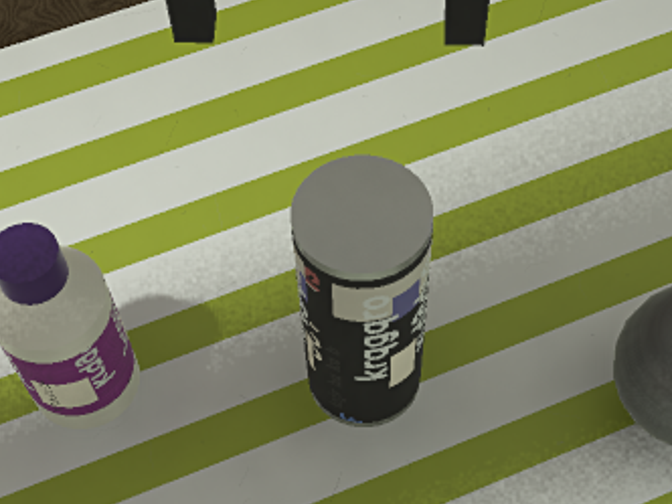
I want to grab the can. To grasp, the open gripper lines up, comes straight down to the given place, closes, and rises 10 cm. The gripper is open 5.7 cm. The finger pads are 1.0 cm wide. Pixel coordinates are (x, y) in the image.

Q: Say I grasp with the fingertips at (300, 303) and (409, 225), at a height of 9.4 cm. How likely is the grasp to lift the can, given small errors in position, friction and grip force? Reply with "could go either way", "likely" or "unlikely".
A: likely
